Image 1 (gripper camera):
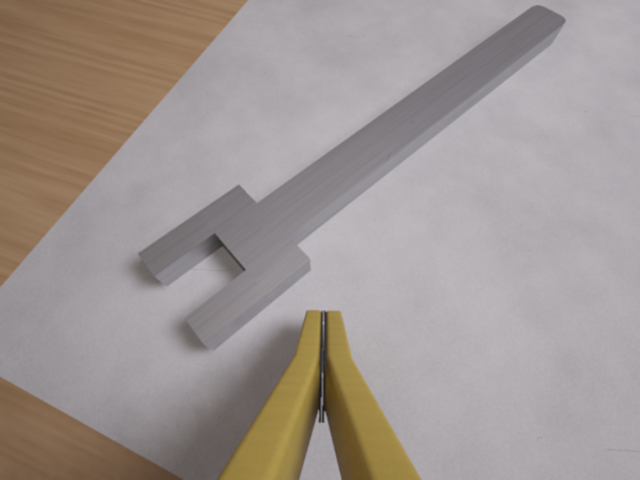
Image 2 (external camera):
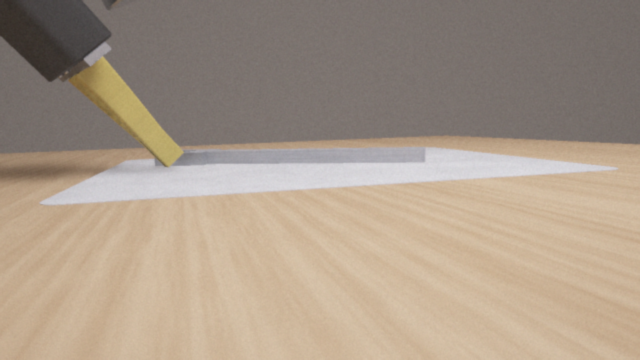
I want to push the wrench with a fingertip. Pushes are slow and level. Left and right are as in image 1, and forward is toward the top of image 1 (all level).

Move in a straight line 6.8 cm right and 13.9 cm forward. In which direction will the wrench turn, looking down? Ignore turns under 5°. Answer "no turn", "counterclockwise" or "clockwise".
counterclockwise

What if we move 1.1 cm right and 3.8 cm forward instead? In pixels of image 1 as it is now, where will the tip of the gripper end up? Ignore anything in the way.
(349, 239)
